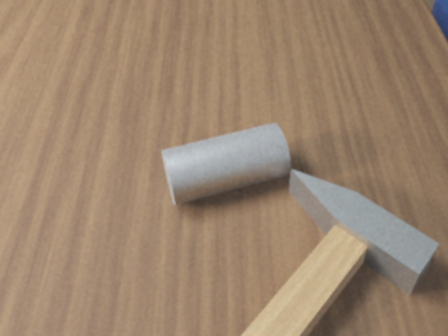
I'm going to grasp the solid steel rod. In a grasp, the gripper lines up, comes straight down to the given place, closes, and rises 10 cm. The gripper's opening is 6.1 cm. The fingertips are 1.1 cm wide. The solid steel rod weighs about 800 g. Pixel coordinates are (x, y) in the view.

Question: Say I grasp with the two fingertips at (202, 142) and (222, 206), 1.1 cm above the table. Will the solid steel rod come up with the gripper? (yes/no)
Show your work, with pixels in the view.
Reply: Way in: clear.
The fingers overlap it by 2.8 cm from their tips.
Width at the pads: 3.9 cm
Once gripped, the pads press on it head-on.
Weight: about 800 g
Center of mass: (225, 162), 1.0 cm horizontally from the middle of where it's gripped
The pads can hold that.
Answer: yes
